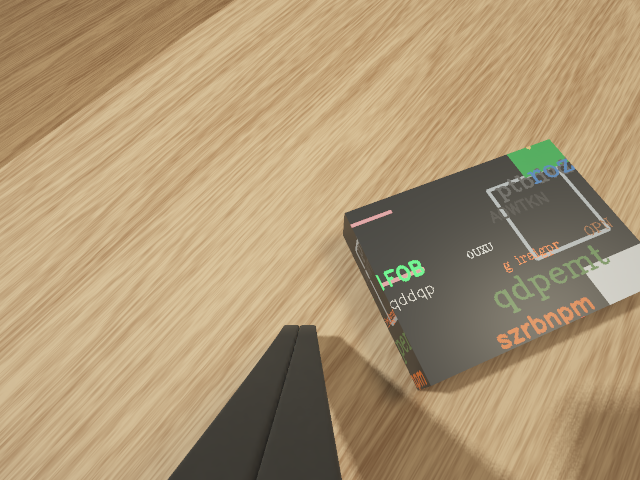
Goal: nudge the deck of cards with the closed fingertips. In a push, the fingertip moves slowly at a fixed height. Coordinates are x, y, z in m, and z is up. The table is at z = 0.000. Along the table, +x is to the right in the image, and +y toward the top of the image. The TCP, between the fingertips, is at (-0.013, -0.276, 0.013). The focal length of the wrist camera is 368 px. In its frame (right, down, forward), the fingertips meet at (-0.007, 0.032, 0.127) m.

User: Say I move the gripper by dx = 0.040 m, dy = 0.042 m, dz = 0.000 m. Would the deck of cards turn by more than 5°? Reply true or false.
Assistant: true

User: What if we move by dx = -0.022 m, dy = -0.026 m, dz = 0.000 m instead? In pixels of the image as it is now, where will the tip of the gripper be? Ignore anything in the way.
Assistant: (228, 417)
